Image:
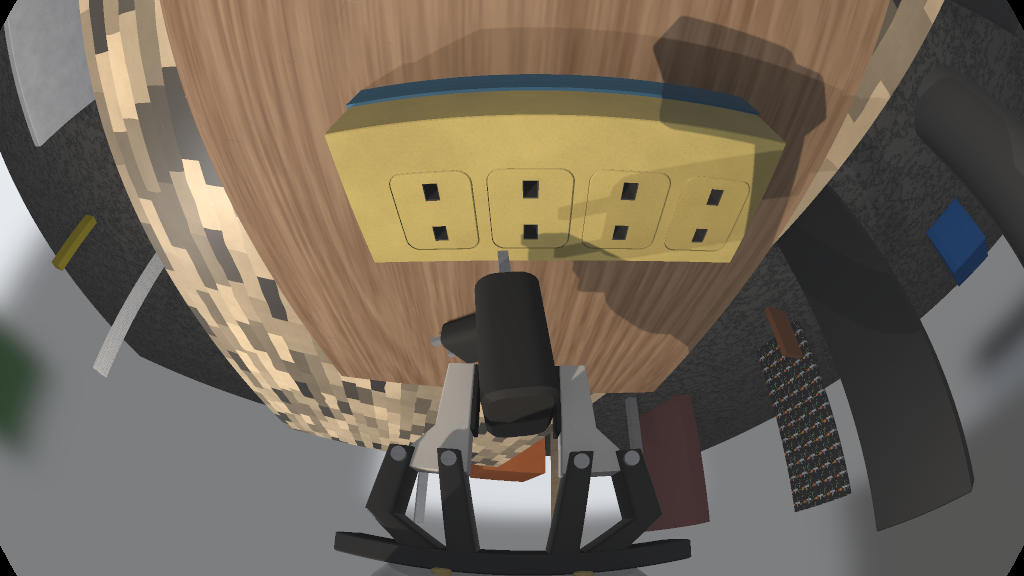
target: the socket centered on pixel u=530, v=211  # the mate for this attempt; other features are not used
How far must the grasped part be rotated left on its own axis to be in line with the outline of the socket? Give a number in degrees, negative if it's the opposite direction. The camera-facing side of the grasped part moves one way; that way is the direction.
2

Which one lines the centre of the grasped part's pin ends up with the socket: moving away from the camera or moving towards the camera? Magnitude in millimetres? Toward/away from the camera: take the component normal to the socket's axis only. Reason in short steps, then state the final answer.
Tip at [503, 274], socket at [530, 211]
Gap along the axis ≈ 16.3 mm
Pushed straight in, it lands at [504, 246]
Its miss has a component of 35.5 px away from the camera
Scale that way ≈ 1.77 px/mm
Offset = 35.5 / 1.77 = 20.1 mm
So: 20.1 mm towards

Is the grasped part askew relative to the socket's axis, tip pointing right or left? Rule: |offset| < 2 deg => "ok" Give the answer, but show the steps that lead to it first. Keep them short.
Tip at [503, 274]
50 mm back along its center line: [516, 387]
If it were straight, that would be at [497, 388]
The difference has a component of 18.9 px right
At about 3.03 px/mm, that's 18.9 / 3.03 = 6.2 mm
Its back end leans asin(6.2 / 50) = 7° that way, so its tip points left
So: left

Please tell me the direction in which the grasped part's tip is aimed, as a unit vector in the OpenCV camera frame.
[-0.10, -0.76, 0.64]

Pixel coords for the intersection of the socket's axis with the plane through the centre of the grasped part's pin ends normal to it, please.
[531, 239]
